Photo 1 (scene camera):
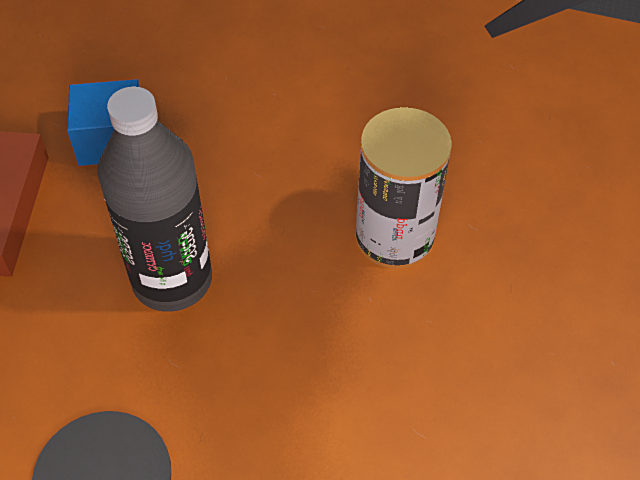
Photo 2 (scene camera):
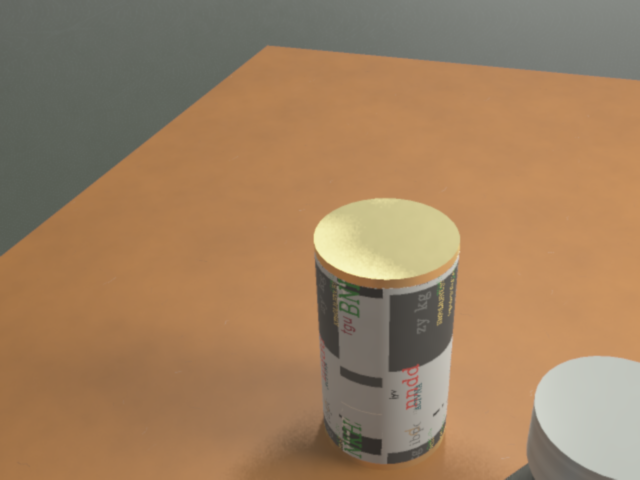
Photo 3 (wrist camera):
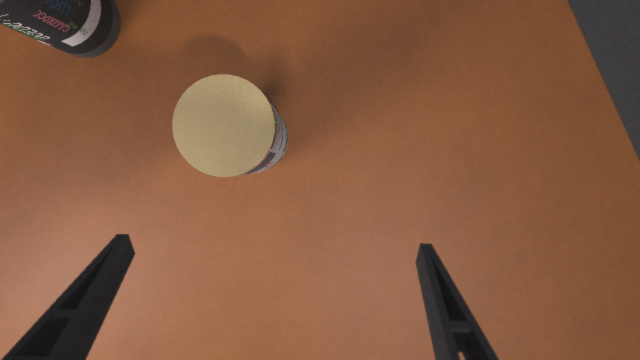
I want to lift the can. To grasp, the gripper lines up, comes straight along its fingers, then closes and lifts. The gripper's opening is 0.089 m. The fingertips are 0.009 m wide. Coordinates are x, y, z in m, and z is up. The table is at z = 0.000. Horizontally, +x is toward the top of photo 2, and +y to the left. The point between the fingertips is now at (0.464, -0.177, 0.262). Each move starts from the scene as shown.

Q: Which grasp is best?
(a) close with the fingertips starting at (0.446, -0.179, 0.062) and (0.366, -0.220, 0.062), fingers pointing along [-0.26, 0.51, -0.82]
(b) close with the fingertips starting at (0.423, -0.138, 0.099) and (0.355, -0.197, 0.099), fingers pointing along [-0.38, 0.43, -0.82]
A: (b)

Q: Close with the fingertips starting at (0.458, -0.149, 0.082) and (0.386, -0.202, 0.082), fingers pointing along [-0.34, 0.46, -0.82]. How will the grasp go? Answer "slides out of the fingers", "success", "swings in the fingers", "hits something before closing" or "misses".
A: hits something before closing

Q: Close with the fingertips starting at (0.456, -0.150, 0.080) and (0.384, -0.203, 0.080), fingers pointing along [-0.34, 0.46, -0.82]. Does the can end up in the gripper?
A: No

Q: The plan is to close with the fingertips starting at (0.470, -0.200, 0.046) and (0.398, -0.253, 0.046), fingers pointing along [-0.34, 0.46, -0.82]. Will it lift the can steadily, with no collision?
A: No.

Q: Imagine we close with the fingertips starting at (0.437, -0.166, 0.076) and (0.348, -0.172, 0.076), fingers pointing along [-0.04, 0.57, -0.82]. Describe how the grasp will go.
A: It's held firmly, and lifts cleanly.

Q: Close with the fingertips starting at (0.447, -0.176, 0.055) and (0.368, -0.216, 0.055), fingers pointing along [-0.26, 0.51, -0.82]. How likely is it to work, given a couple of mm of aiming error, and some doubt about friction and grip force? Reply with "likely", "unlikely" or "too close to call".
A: unlikely

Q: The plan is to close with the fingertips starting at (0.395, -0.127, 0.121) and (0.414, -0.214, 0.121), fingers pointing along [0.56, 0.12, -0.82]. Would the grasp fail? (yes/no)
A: no
